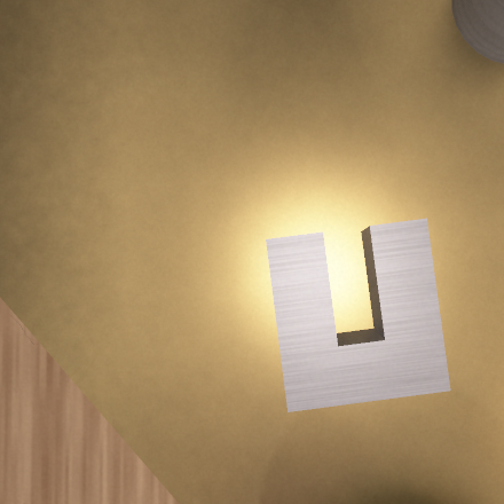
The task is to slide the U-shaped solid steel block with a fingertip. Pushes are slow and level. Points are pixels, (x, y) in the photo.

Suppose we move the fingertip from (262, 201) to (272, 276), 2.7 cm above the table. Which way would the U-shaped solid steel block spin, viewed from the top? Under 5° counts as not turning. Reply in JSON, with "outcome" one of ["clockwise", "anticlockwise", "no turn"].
{"outcome": "anticlockwise"}
